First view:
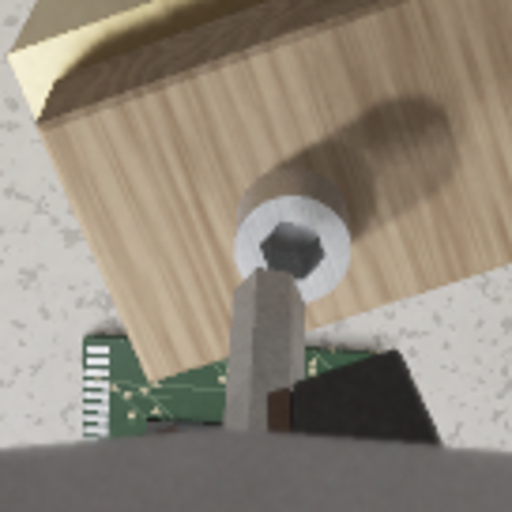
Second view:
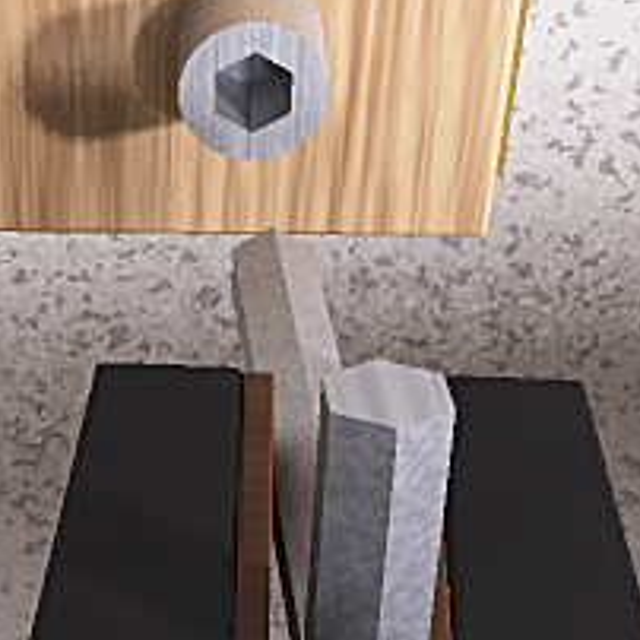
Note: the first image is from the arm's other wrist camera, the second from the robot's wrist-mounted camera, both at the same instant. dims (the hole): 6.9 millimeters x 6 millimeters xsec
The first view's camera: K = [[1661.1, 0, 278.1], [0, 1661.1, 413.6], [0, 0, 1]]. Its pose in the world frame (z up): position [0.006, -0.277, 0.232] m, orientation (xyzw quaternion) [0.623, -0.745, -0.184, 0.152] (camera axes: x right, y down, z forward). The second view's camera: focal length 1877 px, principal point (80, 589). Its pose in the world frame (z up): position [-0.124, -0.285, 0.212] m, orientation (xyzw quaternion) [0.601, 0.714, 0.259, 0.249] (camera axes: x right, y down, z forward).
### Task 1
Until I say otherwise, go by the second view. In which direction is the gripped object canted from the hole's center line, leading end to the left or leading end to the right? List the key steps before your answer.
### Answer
Leading end at (270, 265)
30 mm back along its center line: (316, 485)
If it were straight, that would be at (286, 531)
The difference has a component of 32.5 px to the right
At about 16.71 px/mm, that's 32.5 / 16.71 = 1.9 mm
Its rear end leans asin(1.9 / 30) = 4° that way, so its leading end points to the left
=> Left

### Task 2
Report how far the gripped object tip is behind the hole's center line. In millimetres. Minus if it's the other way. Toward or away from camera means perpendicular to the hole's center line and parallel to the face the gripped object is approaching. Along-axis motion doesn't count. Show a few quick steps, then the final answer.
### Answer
The second view: leading end at (270, 265), hole at (253, 93)
The first view: leading end at (268, 294), hole at (292, 251)
Let g be the gap along the axis, d the offset away from the second view's camera, and s the offset to the right in the second view
s ≈ 0.6 mm
In the second view it looks 12.2 mm out along the axis: 0.46 g + 0.89 d = 12.2
In the first view it looks 3.9 mm out along the axis: 0.37 g - 0.84 d + 0.39 s = 3.9
Solving: g = 18.9 mm, d = 4.0 mm
=> 4.0

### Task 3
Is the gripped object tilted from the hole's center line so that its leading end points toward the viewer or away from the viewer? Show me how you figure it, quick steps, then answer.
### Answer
If it were straight, the gripped object would be seen about 32° from end-on
It's seen about 26° from end-on
Its rear end leans 32 - 26 = 6° toward the viewer, so its leading end points away from the viewer
=> Away
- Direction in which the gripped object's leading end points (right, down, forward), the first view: [0.01, -0.57, 0.82]
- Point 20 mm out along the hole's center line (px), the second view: (260, 226)
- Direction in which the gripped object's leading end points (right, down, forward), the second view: [-0.01, -0.58, 0.82]
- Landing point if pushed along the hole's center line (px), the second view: (263, 138)
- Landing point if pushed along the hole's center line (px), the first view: (270, 219)

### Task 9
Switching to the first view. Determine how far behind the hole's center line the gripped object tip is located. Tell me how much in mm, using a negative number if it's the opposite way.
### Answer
-3.4

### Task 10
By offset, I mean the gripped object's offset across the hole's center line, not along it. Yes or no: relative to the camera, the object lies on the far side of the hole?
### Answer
No
